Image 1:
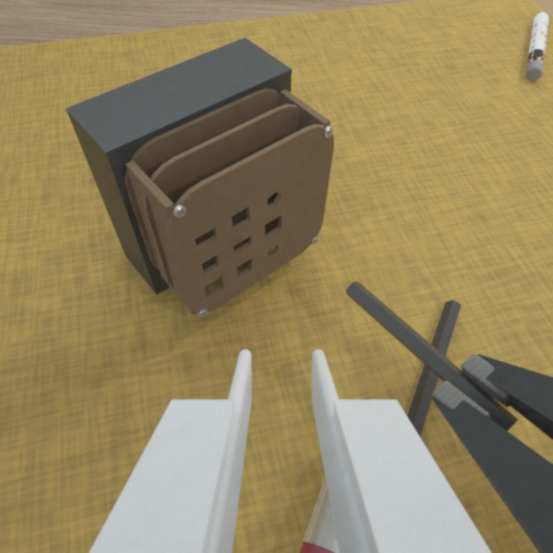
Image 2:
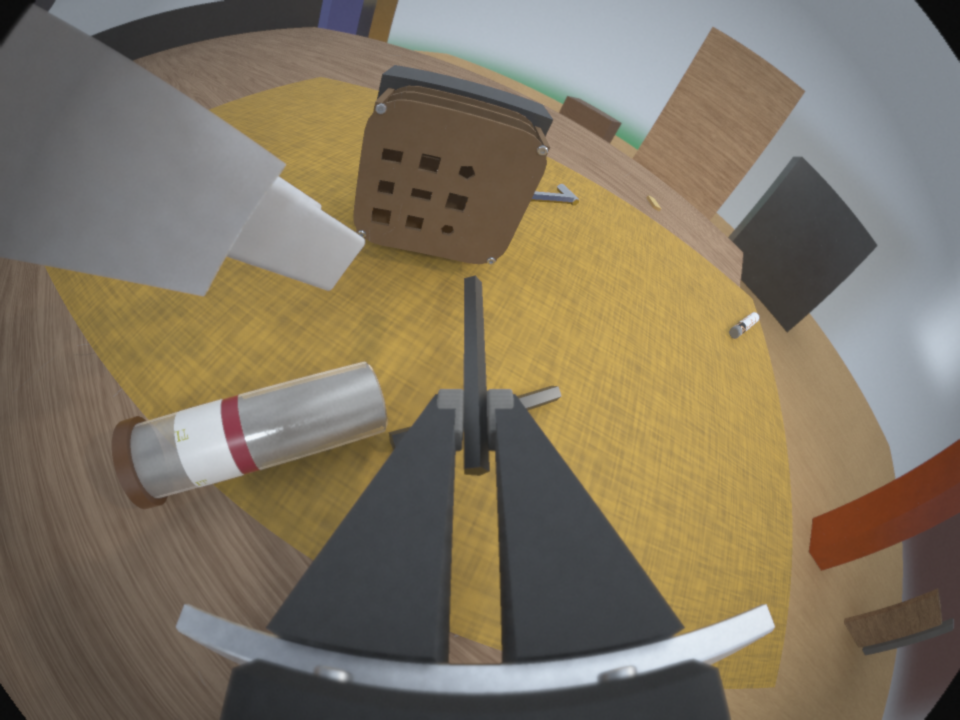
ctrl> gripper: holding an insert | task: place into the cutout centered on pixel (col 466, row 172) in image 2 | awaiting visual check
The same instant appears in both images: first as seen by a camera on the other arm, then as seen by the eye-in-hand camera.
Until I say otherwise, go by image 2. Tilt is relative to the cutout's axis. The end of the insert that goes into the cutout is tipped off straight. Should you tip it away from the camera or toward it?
toward
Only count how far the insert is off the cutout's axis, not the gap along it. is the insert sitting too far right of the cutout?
yes
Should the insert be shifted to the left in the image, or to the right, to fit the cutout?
It should be shifted to the left.
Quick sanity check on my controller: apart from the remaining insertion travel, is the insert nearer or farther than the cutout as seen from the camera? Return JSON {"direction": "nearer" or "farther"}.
{"direction": "farther"}
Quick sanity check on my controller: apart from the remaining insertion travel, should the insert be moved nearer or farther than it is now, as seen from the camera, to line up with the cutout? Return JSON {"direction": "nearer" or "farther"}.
{"direction": "nearer"}
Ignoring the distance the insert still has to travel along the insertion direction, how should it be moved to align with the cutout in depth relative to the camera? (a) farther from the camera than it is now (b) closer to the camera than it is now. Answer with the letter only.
b
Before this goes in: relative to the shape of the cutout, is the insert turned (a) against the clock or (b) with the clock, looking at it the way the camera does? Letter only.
a
